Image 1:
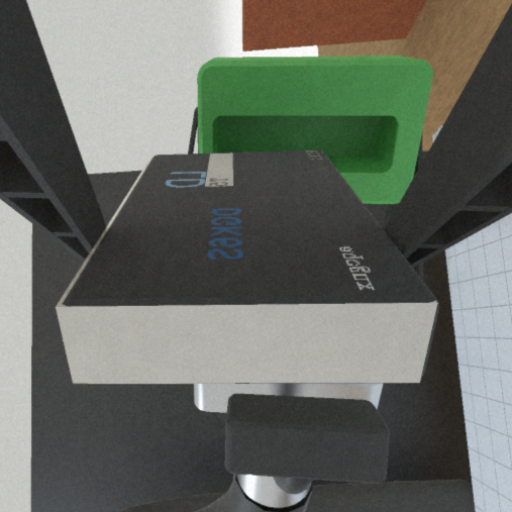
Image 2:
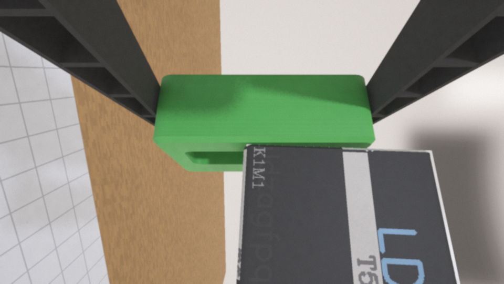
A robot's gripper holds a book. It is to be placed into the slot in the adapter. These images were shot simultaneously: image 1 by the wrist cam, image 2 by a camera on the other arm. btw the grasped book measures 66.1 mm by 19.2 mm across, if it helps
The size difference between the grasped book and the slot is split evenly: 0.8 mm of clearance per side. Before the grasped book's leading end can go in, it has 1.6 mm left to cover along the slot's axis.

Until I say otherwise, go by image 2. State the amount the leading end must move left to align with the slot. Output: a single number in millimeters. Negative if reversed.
25.9

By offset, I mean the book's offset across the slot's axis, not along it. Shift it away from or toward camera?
Away

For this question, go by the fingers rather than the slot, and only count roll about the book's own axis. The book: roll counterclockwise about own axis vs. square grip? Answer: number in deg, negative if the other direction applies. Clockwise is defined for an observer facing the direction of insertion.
3.1

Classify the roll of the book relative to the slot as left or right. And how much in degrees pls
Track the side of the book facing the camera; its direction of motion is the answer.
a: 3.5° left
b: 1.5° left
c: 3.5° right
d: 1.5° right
b

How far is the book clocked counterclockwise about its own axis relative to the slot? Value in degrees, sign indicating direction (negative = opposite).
1.5

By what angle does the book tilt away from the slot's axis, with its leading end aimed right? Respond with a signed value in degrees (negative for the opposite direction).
2.5

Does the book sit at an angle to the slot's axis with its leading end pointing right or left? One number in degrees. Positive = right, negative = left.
2.5
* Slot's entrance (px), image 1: (302, 144)
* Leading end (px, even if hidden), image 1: (237, 176)
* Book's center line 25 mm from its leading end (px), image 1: (238, 197)
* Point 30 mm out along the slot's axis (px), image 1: (311, 165)
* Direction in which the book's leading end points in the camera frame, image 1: [0.04, -0.46, 0.88]
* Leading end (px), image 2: (329, 154)
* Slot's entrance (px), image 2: (266, 158)
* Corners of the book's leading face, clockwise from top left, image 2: (245, 144), (430, 150), (402, 162), (247, 157)
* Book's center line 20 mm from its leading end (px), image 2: (332, 207)
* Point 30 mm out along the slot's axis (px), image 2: (267, 231)
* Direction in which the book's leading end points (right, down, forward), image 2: [0.04, -0.94, 0.33]
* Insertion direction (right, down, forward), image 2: [0.00, -0.94, 0.33]
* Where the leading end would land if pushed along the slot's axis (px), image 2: (329, 150)
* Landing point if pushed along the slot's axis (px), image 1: (237, 175)
